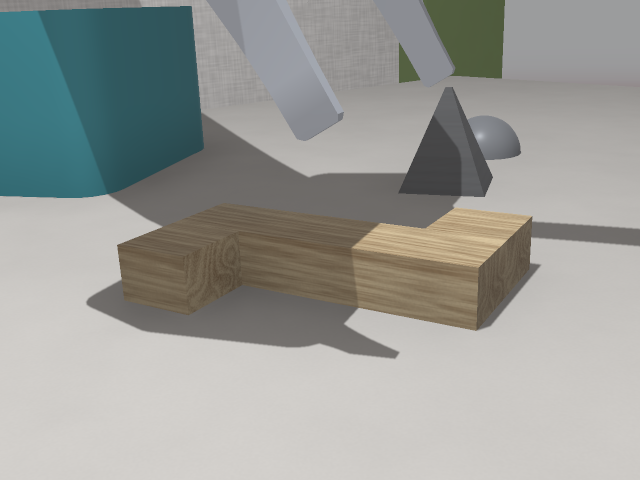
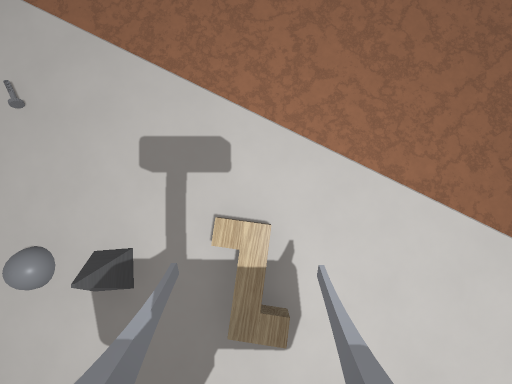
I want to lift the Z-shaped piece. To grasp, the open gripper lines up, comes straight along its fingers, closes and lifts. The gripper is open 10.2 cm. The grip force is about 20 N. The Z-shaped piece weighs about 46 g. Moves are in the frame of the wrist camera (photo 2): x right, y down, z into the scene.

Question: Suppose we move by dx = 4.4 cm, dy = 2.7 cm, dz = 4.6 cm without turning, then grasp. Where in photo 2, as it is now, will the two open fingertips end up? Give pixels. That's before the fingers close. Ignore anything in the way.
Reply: (241, 279) and (350, 281)

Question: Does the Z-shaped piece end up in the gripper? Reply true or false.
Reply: false

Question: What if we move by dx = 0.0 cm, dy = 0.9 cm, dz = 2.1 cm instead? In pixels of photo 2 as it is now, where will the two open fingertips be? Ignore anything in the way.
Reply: (187, 269) and (310, 271)

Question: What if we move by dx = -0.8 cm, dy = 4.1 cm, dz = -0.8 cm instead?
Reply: (162, 331) and (309, 334)

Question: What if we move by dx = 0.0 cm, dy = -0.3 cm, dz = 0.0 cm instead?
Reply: (178, 263) and (317, 265)

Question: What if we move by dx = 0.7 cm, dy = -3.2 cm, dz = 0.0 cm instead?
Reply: (187, 224) and (327, 225)
